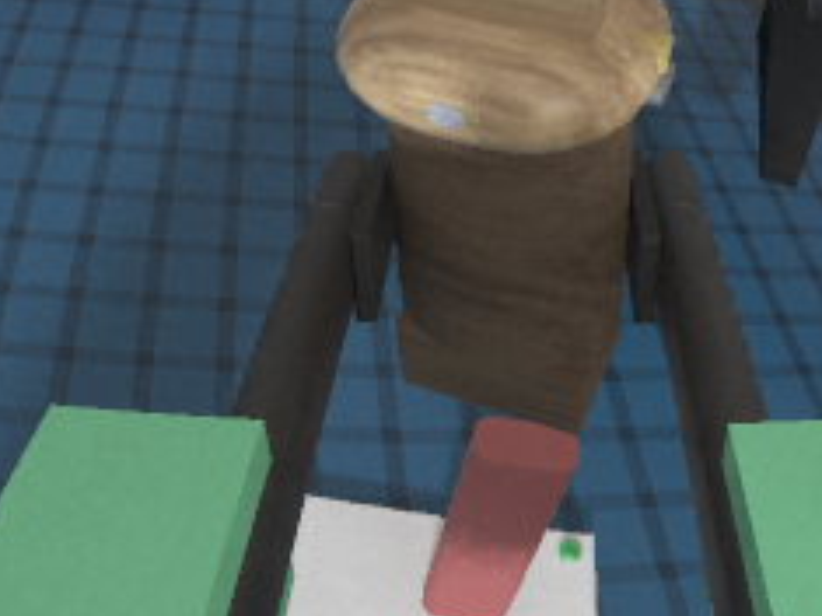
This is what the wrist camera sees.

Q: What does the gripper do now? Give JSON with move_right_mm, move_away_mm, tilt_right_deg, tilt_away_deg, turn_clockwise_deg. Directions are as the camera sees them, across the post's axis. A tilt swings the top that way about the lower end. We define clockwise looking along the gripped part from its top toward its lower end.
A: {"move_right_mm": 5.9, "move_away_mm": 11.5, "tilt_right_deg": 11, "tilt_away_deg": 8, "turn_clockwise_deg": -19}

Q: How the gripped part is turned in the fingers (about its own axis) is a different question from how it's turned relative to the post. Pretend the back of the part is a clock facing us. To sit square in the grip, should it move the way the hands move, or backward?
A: It should move backward, 20°.

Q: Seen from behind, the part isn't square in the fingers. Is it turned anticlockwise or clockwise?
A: clockwise
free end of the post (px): [526, 444]
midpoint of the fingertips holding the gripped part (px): [508, 188]
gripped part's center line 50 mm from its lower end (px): [505, 27]
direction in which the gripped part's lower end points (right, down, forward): [-0.01, 0.76, 0.65]
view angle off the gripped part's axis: 36 deg
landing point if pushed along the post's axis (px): [467, 488]
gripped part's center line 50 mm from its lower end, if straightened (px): [624, 15]
